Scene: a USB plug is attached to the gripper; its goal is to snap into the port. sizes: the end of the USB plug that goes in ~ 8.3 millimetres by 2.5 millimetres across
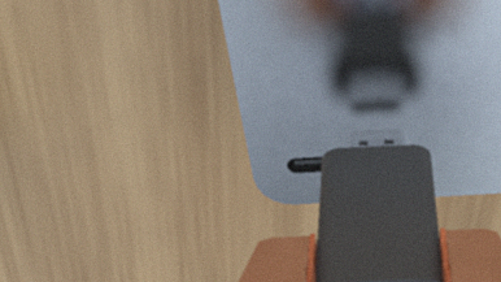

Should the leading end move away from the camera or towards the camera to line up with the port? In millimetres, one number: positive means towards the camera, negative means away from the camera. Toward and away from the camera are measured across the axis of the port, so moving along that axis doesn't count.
-8.8
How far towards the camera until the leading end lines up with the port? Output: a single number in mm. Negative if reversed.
-8.8
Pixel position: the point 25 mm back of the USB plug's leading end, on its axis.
(378, 257)
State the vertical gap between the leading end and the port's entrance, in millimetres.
3.7 mm
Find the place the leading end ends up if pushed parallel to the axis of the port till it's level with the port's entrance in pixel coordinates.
(376, 120)
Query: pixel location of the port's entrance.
(315, 164)
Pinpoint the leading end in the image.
(376, 135)
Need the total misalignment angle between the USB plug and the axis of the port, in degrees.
0°
